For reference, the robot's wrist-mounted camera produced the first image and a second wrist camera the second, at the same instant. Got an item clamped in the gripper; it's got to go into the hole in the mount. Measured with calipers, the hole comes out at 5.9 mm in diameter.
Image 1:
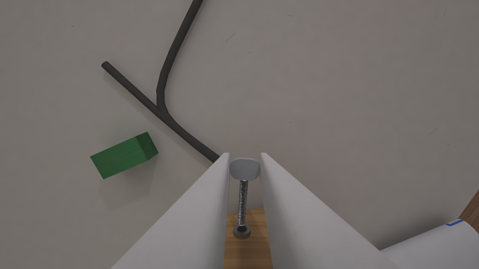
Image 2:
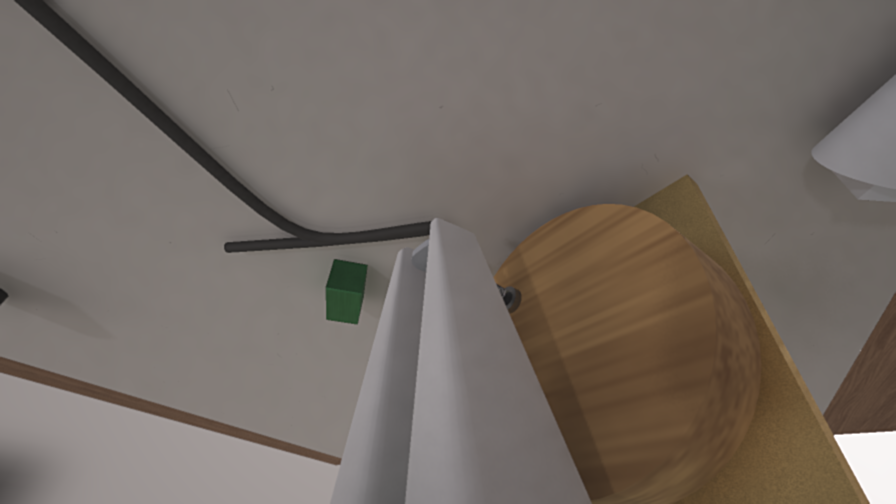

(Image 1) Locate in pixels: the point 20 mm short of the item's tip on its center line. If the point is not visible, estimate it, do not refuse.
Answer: (243, 192)

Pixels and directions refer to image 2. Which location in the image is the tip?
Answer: (501, 293)

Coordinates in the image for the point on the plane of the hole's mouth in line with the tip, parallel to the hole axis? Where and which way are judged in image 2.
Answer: (505, 295)

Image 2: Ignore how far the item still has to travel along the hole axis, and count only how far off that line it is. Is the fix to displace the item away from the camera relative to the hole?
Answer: No

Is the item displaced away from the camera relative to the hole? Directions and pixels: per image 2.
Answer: Yes

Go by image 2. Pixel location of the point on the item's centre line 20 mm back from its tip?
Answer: (464, 272)

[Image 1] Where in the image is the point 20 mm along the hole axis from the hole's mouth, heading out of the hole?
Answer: (242, 197)

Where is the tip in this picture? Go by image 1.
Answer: (241, 223)

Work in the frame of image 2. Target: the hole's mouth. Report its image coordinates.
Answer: (506, 298)

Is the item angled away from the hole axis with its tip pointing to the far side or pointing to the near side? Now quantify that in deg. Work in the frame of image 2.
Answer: 2.1° to the far side

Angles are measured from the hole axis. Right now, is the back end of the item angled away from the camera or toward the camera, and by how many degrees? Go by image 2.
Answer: Toward the camera, 2.1 degrees

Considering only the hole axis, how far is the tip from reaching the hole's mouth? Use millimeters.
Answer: 2 mm

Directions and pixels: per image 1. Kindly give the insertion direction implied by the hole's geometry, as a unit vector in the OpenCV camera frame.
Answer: [0.00, 0.98, 0.20]

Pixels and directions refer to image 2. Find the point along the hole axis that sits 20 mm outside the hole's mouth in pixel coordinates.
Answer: (467, 279)

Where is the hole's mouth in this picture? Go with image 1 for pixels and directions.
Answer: (242, 228)

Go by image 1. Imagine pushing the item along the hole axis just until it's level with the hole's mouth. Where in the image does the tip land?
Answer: (241, 226)

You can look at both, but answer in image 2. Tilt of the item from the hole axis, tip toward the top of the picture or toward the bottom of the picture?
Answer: down

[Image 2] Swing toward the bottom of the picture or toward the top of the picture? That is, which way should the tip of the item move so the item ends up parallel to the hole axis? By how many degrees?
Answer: 2.9° up
